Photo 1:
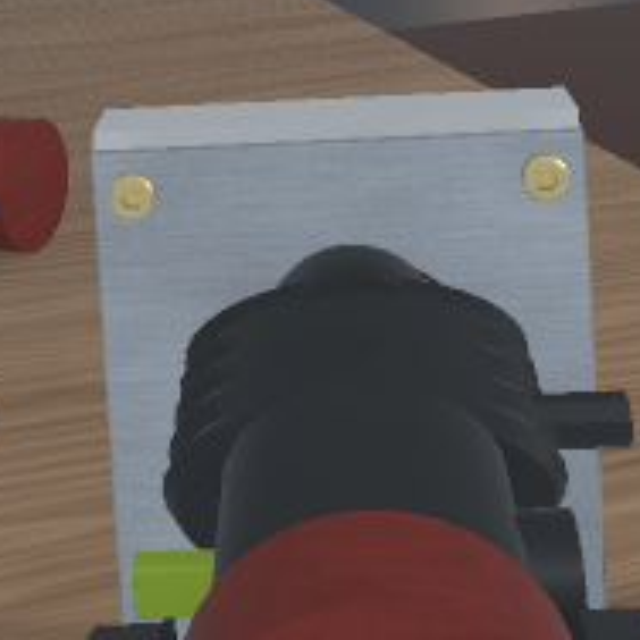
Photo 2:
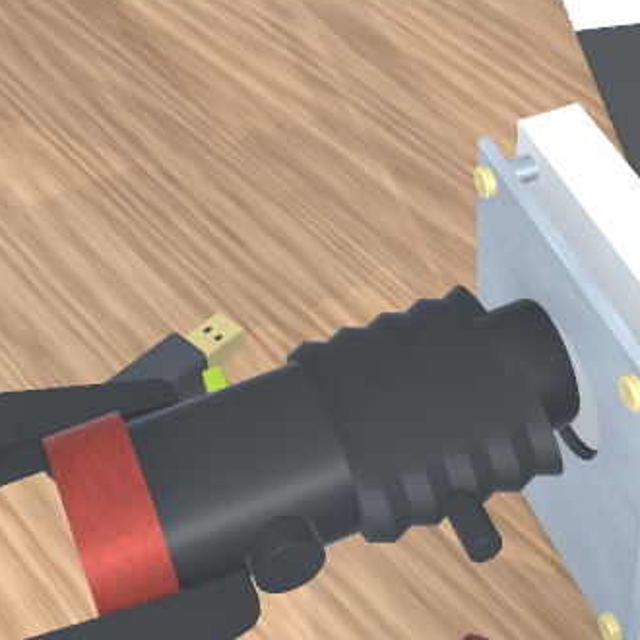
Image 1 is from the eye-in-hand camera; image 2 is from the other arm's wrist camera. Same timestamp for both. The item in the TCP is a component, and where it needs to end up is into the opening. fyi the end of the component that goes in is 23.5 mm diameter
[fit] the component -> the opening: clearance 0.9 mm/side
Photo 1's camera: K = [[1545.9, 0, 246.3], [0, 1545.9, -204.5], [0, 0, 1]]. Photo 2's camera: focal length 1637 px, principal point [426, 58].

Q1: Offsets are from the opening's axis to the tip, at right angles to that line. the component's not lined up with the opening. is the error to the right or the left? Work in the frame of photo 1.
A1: to the left
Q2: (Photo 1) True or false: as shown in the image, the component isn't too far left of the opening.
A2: False
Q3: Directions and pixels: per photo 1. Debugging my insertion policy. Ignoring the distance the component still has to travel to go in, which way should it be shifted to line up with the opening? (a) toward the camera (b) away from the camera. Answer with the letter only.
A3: b
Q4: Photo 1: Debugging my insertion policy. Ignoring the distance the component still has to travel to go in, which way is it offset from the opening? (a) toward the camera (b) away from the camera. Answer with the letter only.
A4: a
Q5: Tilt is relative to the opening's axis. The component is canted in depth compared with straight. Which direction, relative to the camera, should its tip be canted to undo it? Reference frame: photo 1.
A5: Away from the camera
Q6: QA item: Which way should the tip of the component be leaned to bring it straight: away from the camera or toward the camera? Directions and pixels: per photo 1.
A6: The tip should be leaned 2.8° away from the camera.
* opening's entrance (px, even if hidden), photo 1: [374, 359]
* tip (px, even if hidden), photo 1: [353, 325]
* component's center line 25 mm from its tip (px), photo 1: [359, 419]
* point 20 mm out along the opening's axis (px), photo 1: [381, 427]
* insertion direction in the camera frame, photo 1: [0.04, -0.05, 1.00]
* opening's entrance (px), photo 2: [562, 386]
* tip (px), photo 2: [550, 358]
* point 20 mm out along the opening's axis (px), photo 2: [460, 422]
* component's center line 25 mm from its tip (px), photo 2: [421, 408]
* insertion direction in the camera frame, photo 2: [0.92, -0.26, 0.31]
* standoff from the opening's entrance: 1.3 mm
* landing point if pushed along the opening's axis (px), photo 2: [557, 356]
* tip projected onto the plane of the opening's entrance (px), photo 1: [353, 321]
